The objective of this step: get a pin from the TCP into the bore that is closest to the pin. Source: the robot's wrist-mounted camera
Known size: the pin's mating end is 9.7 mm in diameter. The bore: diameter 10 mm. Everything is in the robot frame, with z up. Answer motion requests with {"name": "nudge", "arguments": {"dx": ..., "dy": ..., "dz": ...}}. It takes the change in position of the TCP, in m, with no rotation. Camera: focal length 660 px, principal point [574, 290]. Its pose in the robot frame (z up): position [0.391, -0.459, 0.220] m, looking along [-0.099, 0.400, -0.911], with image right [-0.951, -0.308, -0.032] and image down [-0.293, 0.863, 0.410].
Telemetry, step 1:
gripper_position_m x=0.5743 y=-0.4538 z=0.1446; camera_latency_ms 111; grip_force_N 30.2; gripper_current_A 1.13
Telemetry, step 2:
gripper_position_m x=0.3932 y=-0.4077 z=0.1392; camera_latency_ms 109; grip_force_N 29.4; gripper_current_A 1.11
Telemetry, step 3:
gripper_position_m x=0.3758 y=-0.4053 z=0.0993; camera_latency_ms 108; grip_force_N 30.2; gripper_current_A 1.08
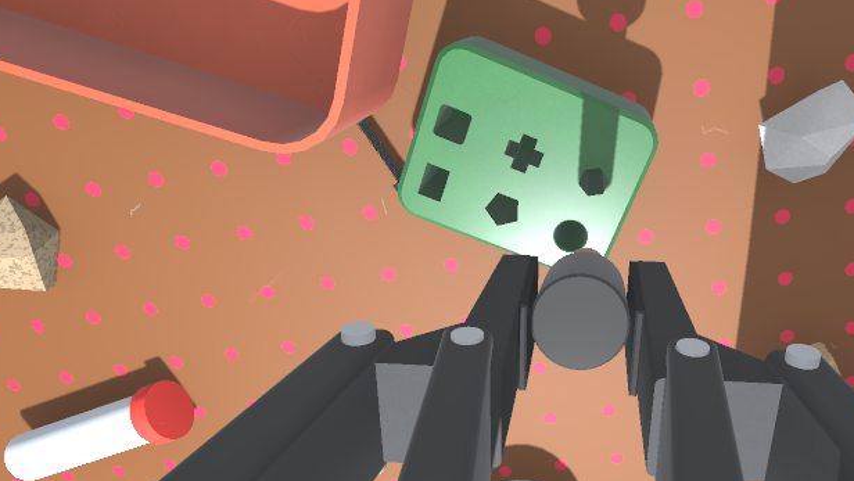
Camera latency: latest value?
108 ms
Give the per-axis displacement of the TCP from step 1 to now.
x=-0.1985 y=0.0485 z=-0.0453
